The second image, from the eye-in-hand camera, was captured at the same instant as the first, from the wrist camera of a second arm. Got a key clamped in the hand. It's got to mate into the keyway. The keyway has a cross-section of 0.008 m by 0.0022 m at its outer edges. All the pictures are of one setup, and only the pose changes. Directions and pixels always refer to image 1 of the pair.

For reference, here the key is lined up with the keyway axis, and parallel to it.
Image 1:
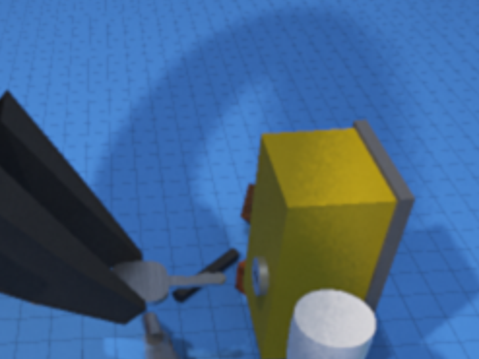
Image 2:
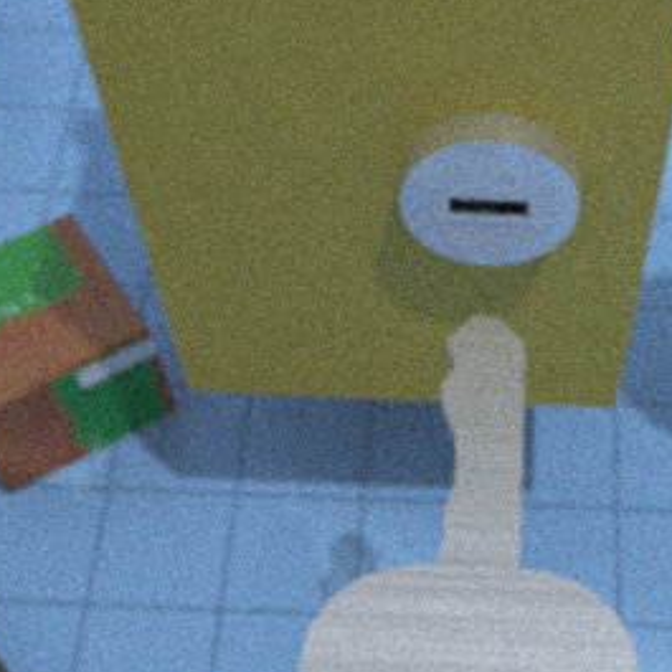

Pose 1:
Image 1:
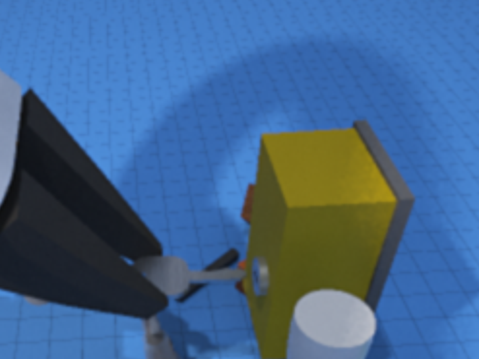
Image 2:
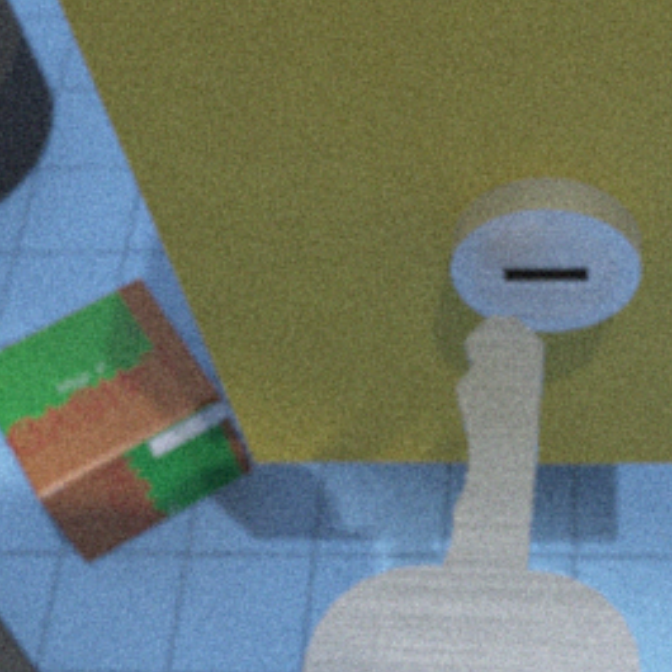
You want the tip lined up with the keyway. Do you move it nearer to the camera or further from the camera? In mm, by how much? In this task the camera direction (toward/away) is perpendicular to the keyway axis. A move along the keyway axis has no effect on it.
4.0 mm nearer
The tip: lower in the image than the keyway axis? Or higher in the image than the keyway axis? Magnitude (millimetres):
1.3 mm higher
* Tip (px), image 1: [245, 274]
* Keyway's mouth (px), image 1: [256, 276]
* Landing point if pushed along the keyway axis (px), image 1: [254, 273]

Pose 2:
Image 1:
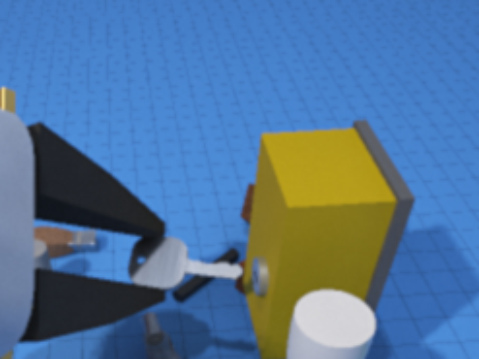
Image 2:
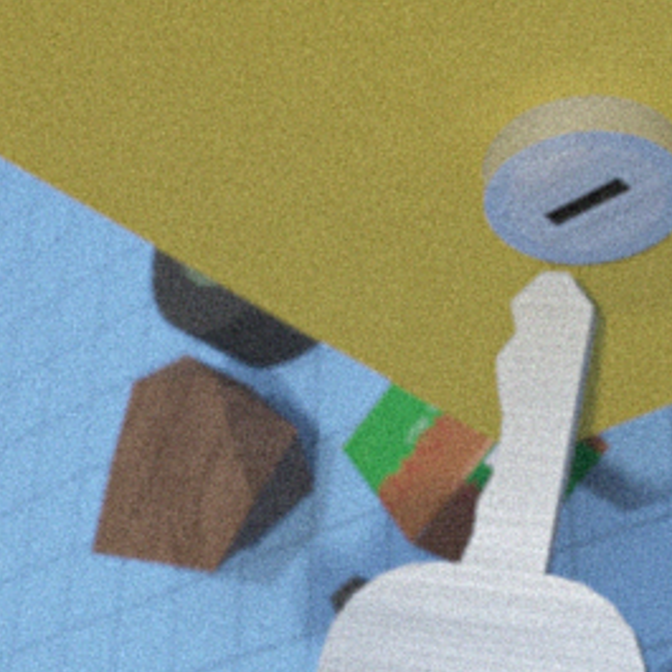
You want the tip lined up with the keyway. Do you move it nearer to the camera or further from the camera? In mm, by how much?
3.2 mm nearer
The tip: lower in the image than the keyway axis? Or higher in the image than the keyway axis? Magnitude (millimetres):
2.2 mm higher
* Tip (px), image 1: [242, 272]
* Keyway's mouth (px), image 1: [256, 276]
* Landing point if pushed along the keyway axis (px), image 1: [254, 271]

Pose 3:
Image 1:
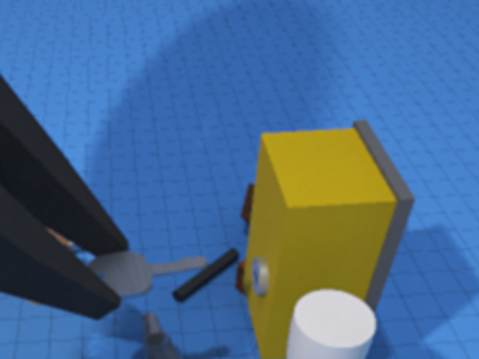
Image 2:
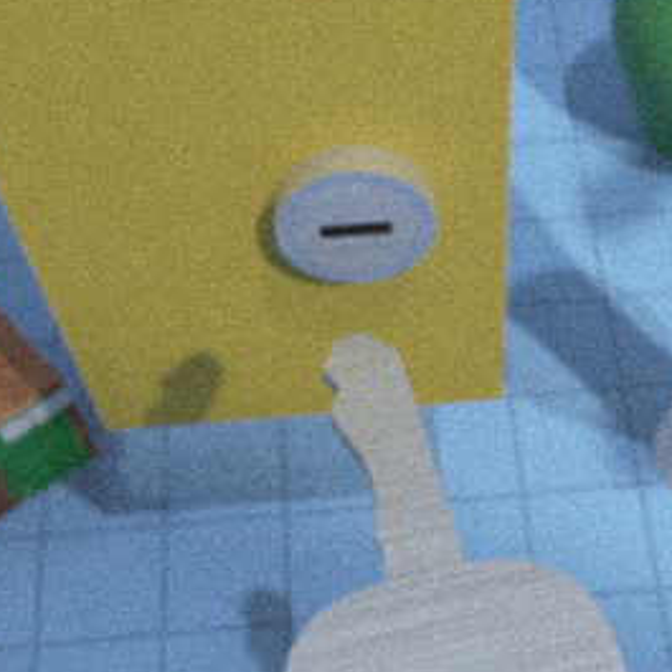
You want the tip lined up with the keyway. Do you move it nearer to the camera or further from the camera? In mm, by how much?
6.6 mm further
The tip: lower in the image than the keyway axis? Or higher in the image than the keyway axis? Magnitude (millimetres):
8.3 mm higher
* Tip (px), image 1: [206, 261]
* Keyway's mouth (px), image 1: [256, 276]
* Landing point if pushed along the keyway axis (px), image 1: [258, 258]
